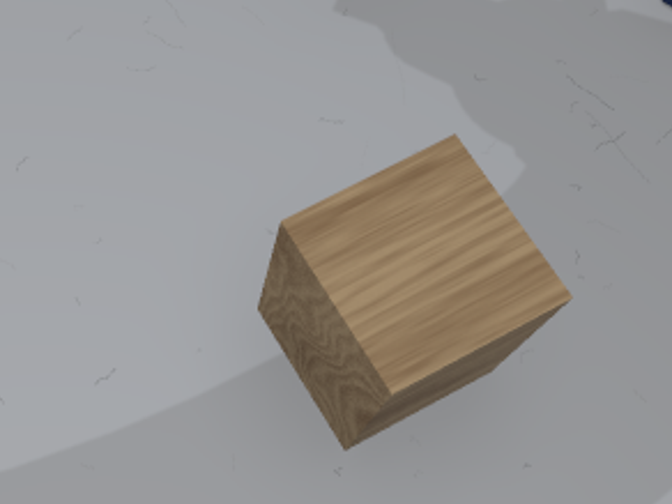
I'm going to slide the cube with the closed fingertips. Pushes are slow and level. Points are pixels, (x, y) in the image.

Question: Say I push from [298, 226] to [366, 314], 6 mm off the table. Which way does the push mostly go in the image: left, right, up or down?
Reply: down

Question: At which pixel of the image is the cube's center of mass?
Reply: [396, 304]

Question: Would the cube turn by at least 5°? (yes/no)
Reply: no
